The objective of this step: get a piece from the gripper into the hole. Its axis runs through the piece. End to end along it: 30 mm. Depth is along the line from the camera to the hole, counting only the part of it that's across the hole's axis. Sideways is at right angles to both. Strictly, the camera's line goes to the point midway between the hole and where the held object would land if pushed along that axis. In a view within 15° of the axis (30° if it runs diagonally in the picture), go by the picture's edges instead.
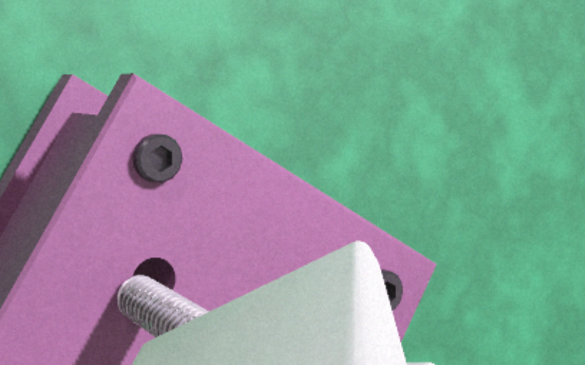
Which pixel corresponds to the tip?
[136, 296]
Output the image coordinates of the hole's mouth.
[153, 280]
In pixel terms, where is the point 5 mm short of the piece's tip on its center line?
[159, 310]
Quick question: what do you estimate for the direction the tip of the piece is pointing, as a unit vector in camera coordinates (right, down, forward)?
[-0.50, -0.06, 0.86]
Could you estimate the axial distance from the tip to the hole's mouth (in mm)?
0 mm
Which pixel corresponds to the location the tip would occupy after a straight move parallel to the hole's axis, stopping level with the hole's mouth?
[135, 295]
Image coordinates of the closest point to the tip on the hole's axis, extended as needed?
[154, 281]
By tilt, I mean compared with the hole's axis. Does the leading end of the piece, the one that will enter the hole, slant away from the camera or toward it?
toward
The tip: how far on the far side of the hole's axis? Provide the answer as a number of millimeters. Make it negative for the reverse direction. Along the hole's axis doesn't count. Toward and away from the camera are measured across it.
-1
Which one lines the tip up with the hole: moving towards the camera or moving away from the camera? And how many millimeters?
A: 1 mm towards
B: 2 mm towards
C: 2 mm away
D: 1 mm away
D
